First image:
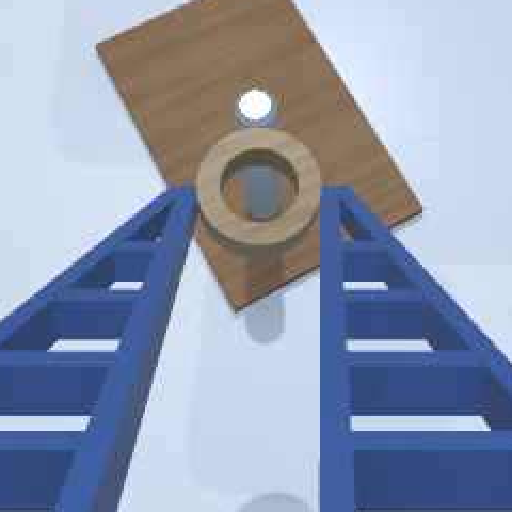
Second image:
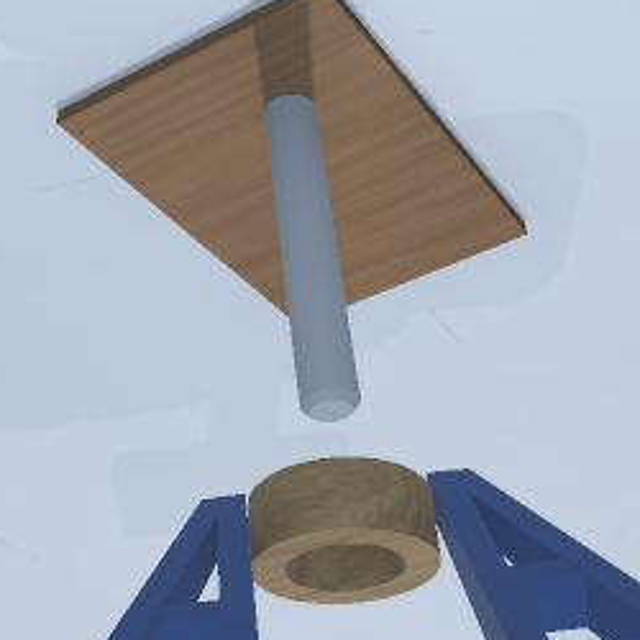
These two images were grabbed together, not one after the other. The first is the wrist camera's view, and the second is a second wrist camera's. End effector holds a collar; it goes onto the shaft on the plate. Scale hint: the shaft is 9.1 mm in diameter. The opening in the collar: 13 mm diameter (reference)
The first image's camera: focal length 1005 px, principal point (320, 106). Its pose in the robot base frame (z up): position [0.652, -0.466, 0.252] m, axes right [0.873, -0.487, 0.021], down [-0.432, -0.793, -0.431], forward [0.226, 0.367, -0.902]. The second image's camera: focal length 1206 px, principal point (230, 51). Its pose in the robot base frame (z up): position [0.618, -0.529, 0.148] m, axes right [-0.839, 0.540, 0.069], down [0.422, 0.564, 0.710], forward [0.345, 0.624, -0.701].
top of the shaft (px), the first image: (255, 104)
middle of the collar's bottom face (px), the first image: (258, 201)
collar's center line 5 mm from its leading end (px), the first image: (259, 190)
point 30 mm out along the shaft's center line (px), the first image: (249, 33)
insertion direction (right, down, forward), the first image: [-0.02, 0.43, 0.90]
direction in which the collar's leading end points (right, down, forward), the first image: [-0.07, 0.43, 0.90]
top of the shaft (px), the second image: (331, 411)
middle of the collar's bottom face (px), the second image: (339, 497)
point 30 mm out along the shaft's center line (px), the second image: (361, 626)
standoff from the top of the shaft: 27 mm
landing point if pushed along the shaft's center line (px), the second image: (311, 295)
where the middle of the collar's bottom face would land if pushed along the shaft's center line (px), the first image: (263, 248)
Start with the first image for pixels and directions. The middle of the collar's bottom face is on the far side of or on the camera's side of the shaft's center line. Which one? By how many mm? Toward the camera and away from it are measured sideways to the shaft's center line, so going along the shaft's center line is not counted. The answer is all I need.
camera's side, 31 mm
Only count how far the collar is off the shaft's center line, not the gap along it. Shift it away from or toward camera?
Away
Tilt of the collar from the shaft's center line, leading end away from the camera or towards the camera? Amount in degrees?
0°
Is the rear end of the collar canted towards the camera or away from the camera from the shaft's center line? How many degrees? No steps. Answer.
0°
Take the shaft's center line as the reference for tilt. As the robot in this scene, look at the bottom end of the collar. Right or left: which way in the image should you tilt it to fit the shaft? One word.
right
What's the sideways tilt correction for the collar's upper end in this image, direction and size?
Left, 3°
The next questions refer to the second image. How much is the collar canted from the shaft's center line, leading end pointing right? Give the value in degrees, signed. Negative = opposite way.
3
